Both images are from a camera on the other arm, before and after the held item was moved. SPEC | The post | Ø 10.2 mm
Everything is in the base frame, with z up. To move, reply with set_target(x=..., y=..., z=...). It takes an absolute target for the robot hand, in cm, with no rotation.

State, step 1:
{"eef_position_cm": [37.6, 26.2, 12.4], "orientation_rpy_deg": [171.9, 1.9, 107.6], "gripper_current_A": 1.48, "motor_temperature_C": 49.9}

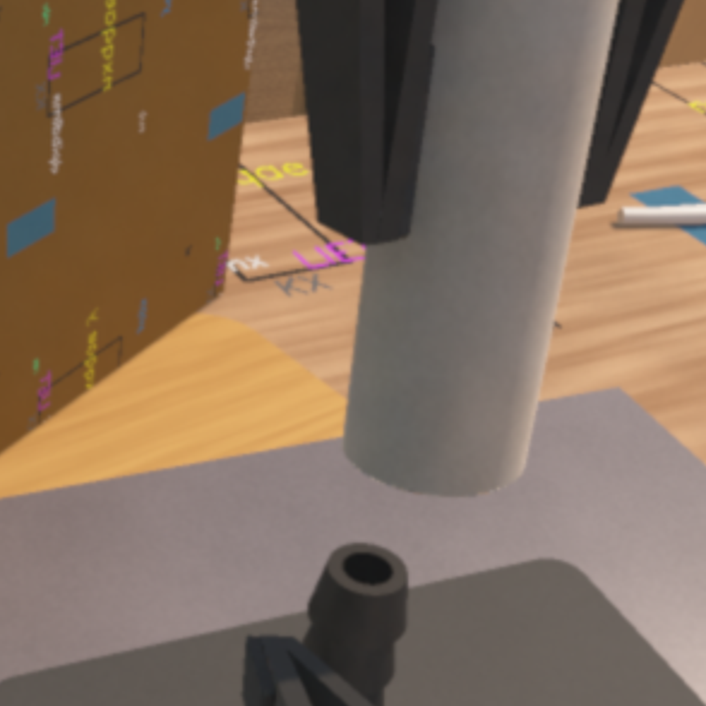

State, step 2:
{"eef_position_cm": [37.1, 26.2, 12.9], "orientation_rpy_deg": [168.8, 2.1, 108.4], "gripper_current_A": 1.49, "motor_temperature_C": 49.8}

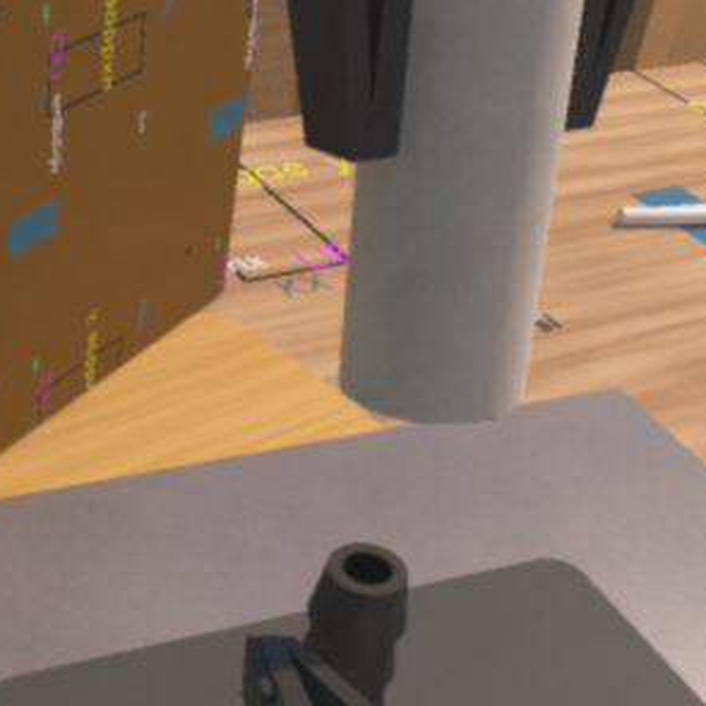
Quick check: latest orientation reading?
[168.8, 2.1, 108.4]
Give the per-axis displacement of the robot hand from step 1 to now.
[-0.5, 0.0, 0.5]
